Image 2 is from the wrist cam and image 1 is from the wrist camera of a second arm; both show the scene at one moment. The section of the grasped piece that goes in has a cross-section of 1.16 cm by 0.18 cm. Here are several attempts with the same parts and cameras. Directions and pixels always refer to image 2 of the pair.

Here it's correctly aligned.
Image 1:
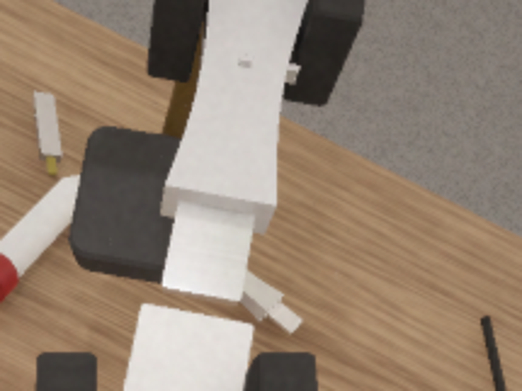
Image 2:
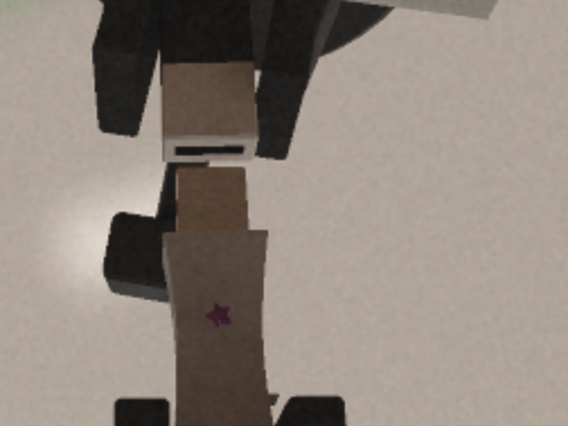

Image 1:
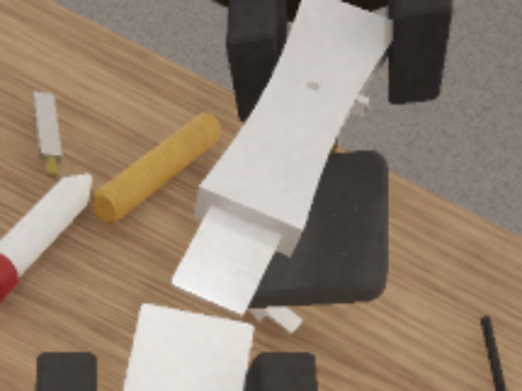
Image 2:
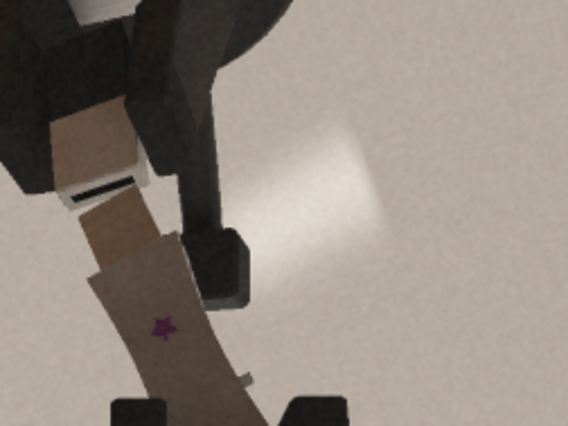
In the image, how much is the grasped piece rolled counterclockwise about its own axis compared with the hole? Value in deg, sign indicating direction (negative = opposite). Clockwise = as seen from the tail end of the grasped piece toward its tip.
-1
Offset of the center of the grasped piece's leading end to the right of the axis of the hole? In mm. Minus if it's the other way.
0.6
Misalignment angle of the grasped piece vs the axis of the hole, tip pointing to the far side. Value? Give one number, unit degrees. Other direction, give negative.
3
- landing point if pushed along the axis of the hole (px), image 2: [105, 183]
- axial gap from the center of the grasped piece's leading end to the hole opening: 4.2 mm

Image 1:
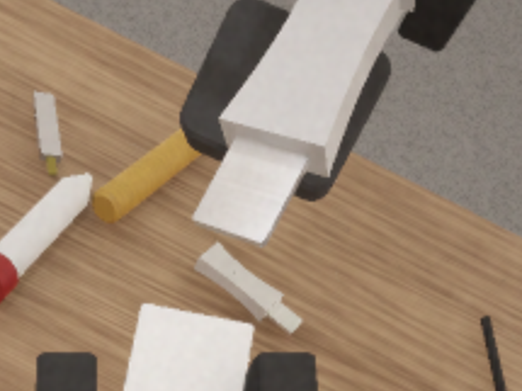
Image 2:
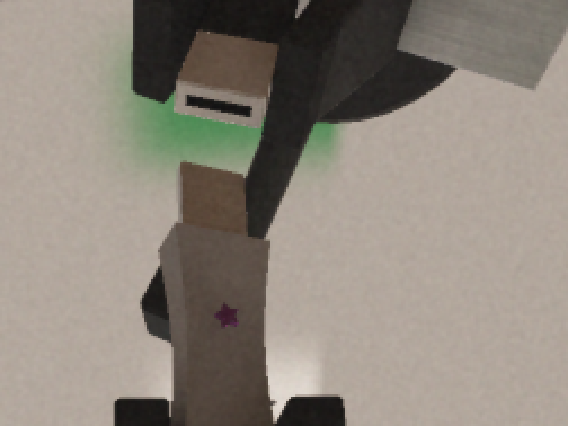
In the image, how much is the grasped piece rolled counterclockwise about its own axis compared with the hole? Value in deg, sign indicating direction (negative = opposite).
-19
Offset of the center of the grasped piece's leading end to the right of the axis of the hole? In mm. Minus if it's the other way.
2.5
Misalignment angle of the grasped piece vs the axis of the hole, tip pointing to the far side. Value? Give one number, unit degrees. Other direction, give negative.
-8
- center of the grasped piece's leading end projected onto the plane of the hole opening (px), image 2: [228, 120]
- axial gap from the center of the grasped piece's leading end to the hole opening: 13.7 mm

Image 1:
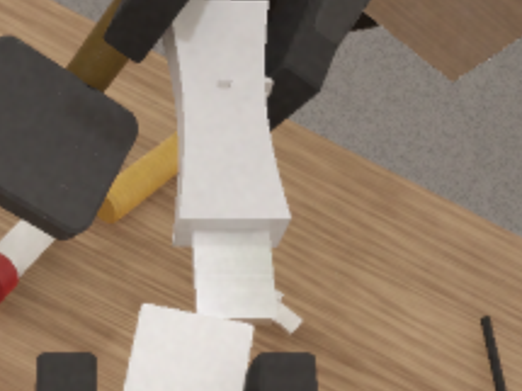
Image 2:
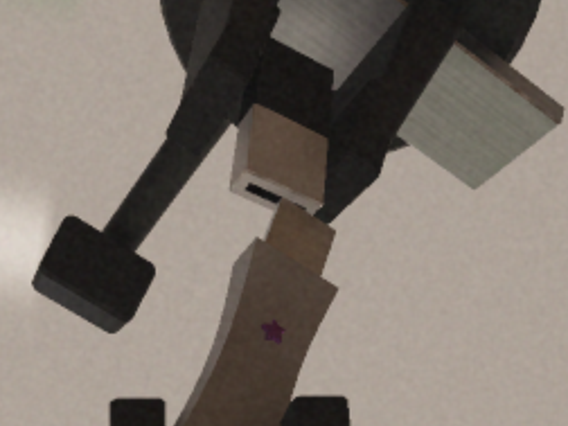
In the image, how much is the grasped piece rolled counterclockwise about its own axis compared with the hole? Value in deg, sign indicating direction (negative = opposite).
2
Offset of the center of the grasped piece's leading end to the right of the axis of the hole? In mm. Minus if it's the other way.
5.8
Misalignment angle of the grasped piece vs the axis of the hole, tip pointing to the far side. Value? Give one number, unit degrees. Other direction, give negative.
7
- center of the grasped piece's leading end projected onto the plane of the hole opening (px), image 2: [307, 207]
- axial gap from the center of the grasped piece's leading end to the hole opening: 2.0 mm

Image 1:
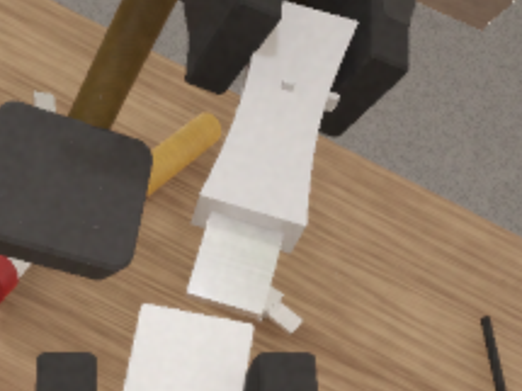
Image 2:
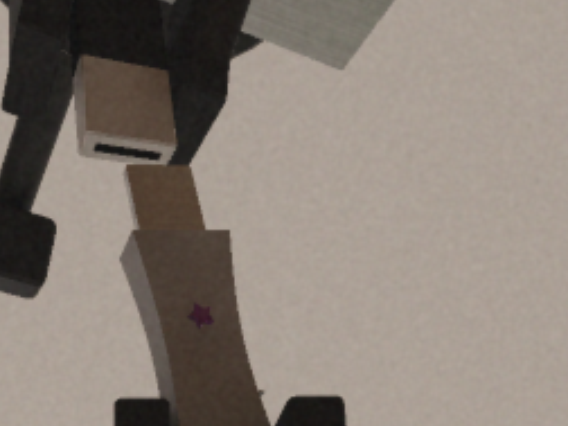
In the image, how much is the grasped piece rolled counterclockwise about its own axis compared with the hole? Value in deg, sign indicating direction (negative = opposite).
2
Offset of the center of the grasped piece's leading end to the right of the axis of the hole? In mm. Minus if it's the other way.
4.5
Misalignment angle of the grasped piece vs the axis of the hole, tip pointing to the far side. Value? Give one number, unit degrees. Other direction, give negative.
-1
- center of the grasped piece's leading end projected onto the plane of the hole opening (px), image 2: [154, 144]
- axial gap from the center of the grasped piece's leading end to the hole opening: 4.7 mm
